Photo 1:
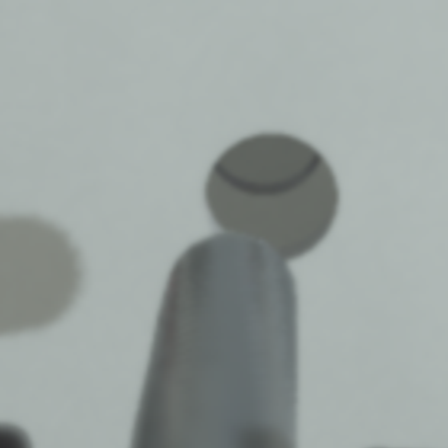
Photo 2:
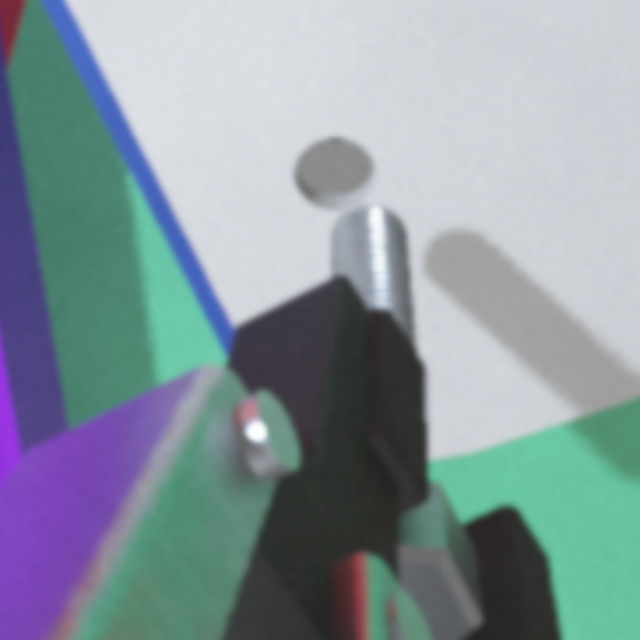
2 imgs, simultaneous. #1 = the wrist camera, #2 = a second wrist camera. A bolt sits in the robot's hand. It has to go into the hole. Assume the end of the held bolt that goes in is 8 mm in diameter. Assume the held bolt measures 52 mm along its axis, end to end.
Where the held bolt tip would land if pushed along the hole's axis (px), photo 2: (368,180)
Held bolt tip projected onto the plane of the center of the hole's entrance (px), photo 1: (229,236)
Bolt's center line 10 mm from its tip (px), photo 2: (371,293)
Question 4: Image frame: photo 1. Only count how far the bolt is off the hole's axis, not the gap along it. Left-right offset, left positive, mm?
2.8 mm
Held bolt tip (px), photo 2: (368,236)
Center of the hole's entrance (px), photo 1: (270,198)
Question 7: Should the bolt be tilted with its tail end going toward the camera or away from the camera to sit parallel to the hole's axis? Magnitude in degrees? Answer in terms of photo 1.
0 degrees
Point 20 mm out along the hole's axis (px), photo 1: (279,295)
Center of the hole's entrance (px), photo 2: (334,174)
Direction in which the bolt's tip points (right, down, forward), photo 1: [0.06, -0.35, 0.94]
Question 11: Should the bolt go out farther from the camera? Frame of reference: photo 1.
No
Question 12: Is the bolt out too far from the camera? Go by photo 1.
Yes
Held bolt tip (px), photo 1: (230,293)
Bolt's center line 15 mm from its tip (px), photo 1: (221,381)
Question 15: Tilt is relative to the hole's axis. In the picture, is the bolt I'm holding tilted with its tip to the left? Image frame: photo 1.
No
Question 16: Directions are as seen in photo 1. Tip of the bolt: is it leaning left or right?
Right.
